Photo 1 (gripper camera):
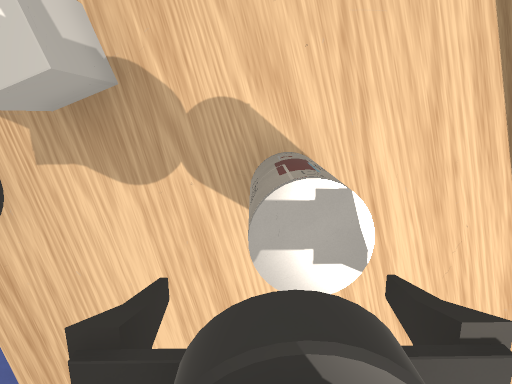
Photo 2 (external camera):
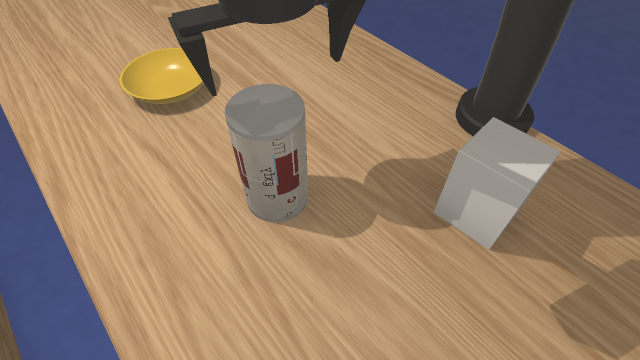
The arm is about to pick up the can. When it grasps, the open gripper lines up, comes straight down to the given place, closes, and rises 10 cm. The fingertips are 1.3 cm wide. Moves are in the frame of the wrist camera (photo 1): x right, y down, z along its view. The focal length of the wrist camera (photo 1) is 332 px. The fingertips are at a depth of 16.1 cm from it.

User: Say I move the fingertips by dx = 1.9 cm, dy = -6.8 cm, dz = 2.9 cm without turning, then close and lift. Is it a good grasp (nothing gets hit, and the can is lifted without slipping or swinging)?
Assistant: No.

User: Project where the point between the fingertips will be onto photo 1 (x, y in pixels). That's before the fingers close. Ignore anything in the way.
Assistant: [308, 153]

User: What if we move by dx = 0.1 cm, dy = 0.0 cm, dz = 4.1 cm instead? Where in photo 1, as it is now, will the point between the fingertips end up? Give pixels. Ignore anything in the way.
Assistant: [275, 267]

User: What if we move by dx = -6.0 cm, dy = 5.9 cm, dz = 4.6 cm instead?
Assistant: [175, 360]
